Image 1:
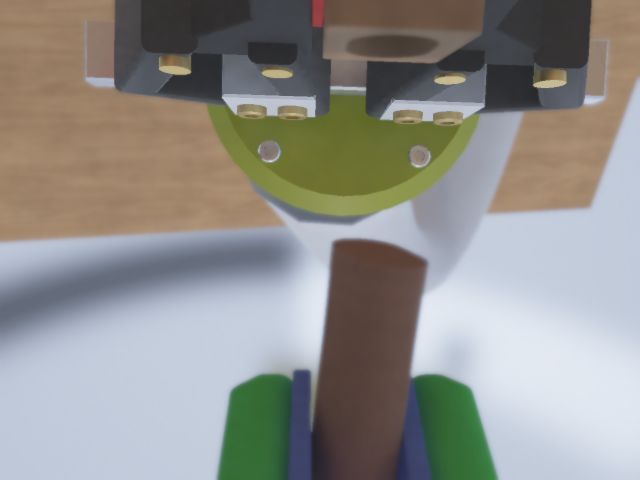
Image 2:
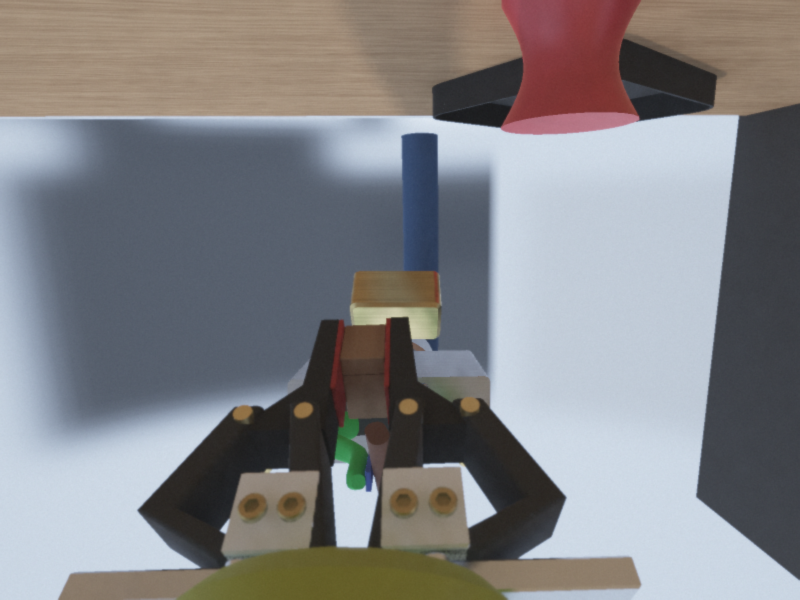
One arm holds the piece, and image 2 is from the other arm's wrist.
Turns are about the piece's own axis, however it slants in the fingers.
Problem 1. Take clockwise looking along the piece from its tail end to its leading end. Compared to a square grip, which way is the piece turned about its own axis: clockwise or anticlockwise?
clockwise
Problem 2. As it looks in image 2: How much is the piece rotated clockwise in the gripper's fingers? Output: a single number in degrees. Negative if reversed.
-22
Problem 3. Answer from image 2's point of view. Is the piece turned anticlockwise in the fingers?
yes
